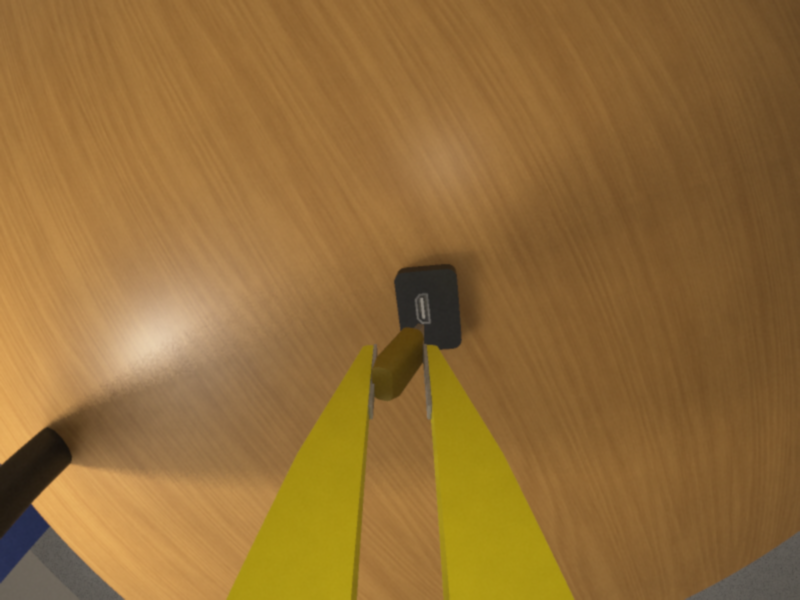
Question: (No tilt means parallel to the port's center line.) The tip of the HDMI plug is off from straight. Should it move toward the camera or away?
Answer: away
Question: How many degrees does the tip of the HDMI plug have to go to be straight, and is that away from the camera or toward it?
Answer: 3°, away from the camera
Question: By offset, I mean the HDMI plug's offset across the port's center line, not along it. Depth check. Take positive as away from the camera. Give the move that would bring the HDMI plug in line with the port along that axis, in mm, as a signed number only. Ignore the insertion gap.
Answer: -2.0
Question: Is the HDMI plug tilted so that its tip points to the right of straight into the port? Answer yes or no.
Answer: yes
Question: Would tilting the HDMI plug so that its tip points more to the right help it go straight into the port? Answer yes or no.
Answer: no
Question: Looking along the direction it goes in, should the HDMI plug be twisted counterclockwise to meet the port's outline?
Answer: Yes.
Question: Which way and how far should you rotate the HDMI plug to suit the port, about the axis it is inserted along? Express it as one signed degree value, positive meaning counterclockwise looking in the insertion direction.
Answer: +7°
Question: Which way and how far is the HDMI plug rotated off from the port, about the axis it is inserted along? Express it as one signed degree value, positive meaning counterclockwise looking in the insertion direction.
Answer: -7°
